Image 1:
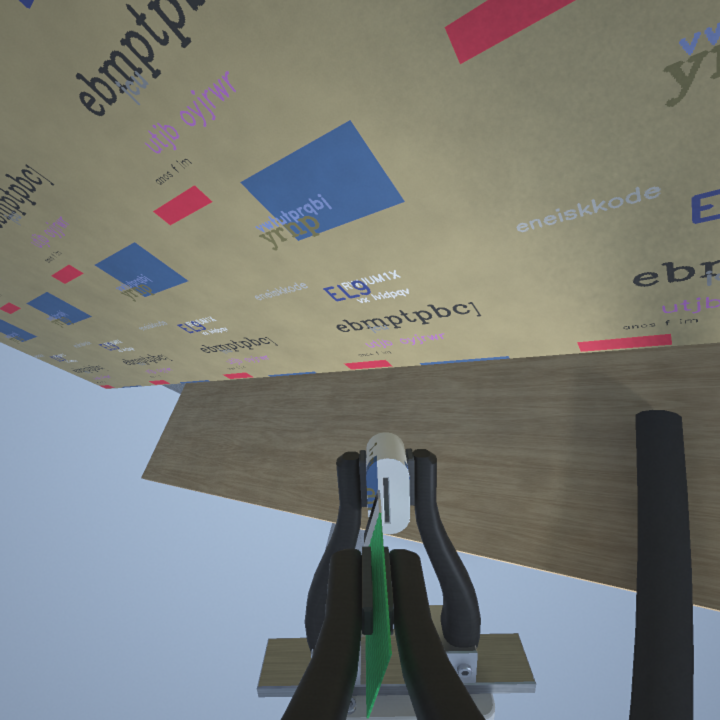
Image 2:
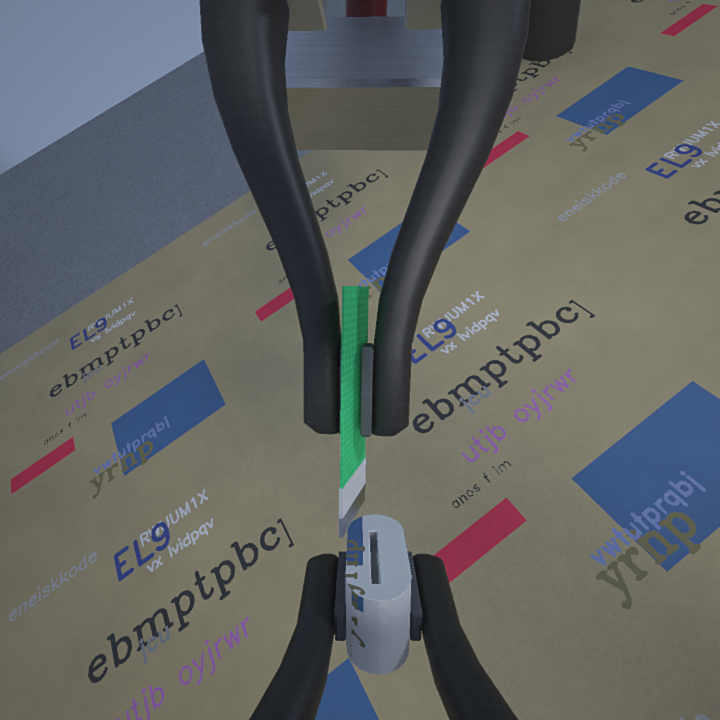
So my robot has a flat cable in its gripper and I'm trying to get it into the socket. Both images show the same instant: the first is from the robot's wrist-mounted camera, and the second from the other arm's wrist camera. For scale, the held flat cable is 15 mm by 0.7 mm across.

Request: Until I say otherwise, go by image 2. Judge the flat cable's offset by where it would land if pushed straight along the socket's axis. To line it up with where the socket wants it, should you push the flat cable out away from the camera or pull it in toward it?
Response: Pull in

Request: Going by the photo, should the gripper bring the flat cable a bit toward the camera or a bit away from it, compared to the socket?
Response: A bit toward the camera, 1.7 mm.

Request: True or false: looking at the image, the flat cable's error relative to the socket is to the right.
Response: False

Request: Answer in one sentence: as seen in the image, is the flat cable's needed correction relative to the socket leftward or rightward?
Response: Its needed correction is rightward.

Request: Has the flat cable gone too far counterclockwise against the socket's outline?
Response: No

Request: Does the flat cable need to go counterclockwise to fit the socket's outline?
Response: Yes

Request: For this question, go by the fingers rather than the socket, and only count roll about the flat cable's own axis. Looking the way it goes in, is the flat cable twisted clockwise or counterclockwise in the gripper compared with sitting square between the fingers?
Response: It's twisted clockwise in the gripper.

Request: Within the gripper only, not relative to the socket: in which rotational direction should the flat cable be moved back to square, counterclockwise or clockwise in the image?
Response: Counterclockwise

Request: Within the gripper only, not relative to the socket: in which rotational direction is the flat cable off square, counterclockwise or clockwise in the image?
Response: Clockwise

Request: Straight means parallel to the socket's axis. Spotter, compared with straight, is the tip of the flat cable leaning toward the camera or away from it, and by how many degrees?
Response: Toward the camera, 2°
